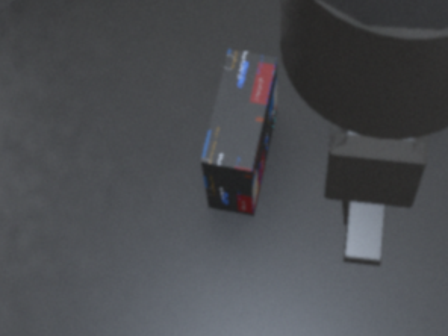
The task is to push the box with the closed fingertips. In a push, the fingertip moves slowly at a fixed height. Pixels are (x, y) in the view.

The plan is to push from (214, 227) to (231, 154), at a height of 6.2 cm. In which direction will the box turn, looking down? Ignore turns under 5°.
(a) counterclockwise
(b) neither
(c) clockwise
b
